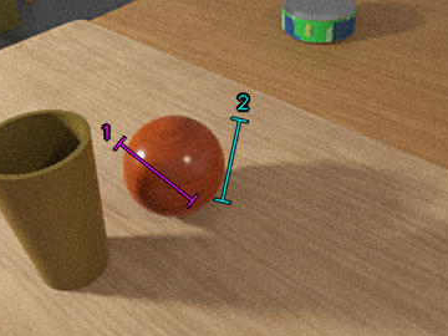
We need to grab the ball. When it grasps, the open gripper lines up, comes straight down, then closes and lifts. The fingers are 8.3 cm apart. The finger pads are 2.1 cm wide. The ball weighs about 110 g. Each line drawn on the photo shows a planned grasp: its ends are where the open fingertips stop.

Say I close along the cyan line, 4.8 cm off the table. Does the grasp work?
No
